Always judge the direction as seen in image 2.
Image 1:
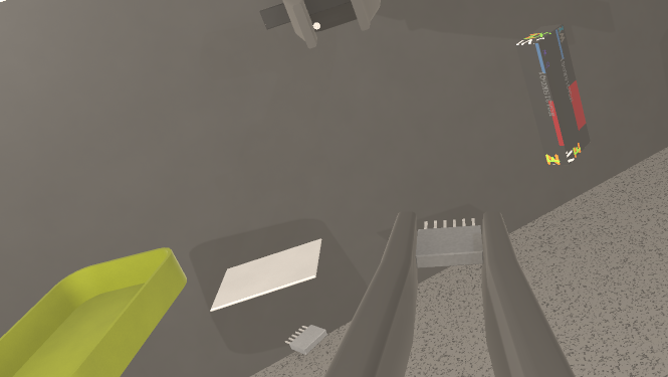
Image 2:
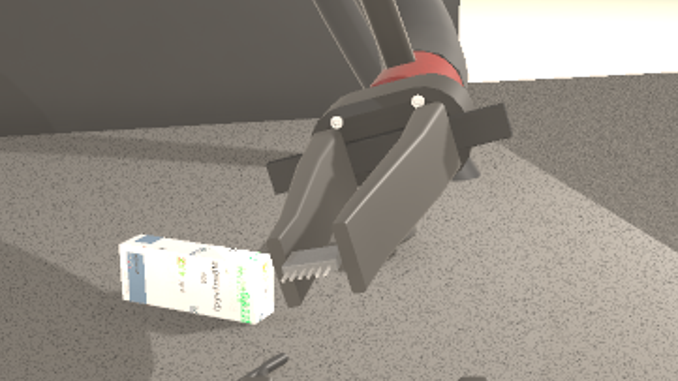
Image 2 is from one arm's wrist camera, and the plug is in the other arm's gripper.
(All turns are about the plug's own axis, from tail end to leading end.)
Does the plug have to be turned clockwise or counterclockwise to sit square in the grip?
counterclockwise
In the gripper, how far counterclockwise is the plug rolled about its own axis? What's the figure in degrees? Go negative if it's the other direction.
-4
